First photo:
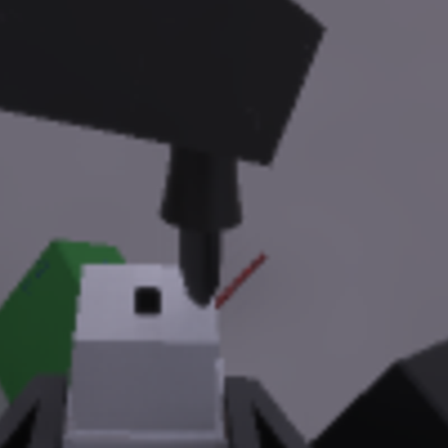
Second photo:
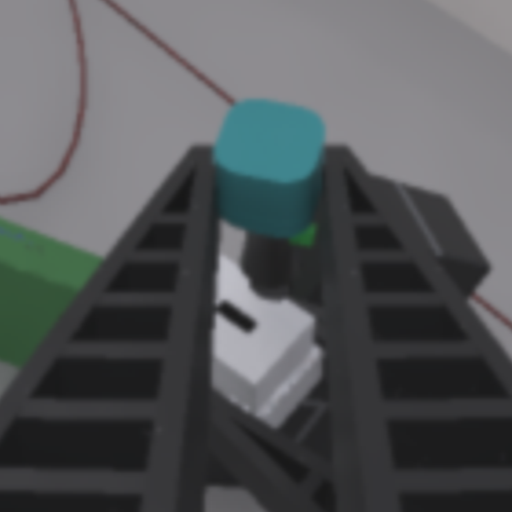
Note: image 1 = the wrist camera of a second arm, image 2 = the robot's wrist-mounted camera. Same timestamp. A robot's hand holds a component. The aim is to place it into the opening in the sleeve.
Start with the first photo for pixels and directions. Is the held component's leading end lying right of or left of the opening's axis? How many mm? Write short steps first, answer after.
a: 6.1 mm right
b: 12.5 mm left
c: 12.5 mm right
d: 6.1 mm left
Tip at (198, 301), opening at (147, 300)
Gap along the axis ≈ 1.4 mm
Pushed straight in, it lands at (197, 311)
Its miss has a component of 50.7 px right
Scale that way ≈ 8.27 px/mm
Offset = 50.7 / 8.27 = 6.1 mm
Answer: a

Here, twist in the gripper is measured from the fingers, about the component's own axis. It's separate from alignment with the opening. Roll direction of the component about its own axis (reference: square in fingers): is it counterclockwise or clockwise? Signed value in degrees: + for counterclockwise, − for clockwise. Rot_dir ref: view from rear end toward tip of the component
-14

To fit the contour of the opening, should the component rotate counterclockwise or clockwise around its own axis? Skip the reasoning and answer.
Clockwise

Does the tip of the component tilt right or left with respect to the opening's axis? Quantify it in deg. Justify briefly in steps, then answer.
Tip at (198, 301)
10 mm back along its center line: (200, 223)
If it were straight, that would be at (200, 223)
The difference has a component of 0.0 px right
At about 8.6 px/mm, that's 0.0 / 8.6 = 0.0 mm
Its rear end leans asin(0.0 / 10) = 0° that way
Answer: 0°

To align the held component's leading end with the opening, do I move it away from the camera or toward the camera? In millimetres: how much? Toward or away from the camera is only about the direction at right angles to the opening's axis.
Away, 2.6 mm

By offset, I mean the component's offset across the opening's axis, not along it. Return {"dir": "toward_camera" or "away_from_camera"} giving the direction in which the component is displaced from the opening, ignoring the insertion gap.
{"dir": "toward_camera"}

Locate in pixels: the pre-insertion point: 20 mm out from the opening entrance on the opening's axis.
(150, 145)

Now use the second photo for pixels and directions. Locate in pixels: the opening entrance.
(236, 316)

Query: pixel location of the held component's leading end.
(269, 297)

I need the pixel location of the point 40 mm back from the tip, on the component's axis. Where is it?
(270, 156)

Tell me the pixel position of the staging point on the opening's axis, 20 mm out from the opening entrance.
(233, 254)

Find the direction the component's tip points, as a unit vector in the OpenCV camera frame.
[-0.05, 0.57, 0.82]

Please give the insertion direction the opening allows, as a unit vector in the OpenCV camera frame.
[-0.05, 0.57, 0.82]

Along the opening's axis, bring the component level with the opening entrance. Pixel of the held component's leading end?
(269, 301)
